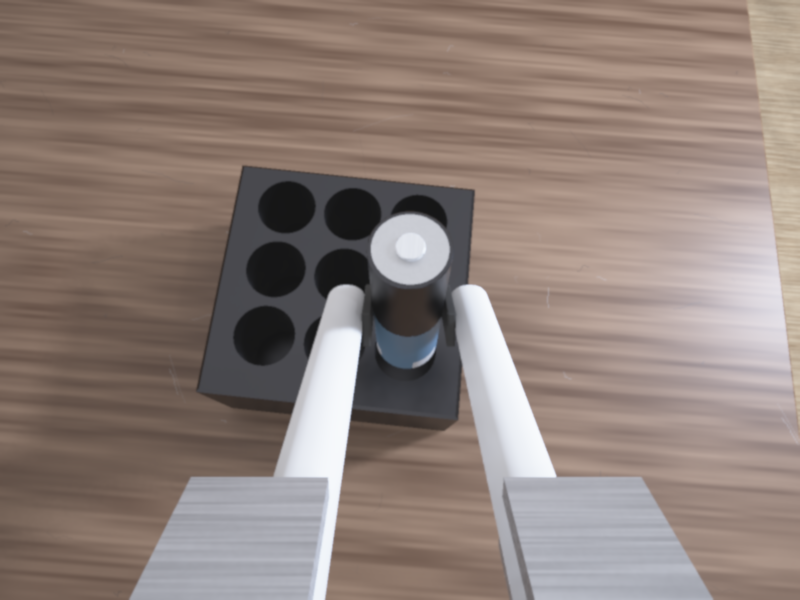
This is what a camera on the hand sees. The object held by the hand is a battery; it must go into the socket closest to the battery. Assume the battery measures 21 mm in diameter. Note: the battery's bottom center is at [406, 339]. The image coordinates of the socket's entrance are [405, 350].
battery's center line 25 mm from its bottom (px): [407, 314]
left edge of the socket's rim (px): [374, 350]
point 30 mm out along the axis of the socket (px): [408, 331]
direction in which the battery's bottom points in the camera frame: [0.00, 0.38, 0.92]

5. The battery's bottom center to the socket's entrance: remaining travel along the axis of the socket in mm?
Can't tell exactly when looking along the axis: roughly 3 to 27 mm. A side view would help.
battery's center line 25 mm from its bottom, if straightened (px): [409, 321]
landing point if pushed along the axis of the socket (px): [405, 349]

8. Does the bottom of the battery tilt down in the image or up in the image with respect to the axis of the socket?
down

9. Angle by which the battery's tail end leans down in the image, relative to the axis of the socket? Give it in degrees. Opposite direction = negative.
-5
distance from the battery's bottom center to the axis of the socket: 0.3 mm
